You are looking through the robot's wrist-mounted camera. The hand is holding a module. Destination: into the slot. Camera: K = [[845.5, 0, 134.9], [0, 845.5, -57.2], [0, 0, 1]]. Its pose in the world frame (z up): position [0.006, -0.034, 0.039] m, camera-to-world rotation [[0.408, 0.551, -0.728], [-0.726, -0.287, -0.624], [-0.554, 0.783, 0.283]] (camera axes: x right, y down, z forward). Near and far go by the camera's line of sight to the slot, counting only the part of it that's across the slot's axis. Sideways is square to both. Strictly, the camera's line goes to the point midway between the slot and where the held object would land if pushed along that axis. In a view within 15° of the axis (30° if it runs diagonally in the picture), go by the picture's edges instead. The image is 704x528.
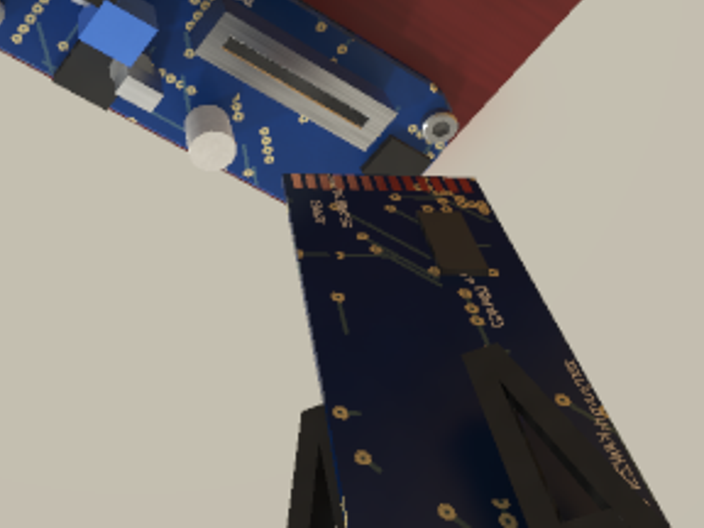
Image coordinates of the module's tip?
[377, 179]
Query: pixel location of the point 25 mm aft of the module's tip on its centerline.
[421, 299]
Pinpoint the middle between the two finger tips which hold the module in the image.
[405, 390]
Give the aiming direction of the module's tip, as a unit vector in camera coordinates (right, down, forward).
[0.06, -0.31, 0.95]
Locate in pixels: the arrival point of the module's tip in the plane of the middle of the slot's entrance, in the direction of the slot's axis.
[348, 122]
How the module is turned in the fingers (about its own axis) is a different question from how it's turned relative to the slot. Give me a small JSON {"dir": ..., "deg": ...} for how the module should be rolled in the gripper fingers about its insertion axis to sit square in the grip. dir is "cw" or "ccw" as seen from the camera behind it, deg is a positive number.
{"dir": "ccw", "deg": 28}
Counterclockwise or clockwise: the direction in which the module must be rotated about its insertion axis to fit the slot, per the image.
clockwise
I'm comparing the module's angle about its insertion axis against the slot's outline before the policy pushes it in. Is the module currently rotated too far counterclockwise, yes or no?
Yes.
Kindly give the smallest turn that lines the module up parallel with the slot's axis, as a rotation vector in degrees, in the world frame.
[0, 0, -7]
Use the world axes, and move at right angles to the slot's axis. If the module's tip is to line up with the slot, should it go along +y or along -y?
+y
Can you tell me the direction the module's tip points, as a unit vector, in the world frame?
[-0.84, -0.54, -0.01]
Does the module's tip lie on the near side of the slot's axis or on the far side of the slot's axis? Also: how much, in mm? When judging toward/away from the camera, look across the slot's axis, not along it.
10.6 mm to the far side
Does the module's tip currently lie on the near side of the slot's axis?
no
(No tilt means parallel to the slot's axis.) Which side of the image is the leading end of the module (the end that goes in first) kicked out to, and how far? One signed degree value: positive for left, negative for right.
-4°
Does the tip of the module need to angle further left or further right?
Further left
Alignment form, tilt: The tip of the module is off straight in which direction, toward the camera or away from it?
The tip is off straight by 6° away from the camera.
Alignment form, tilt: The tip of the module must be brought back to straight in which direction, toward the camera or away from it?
The tip must be brought back 6° toward the camera.
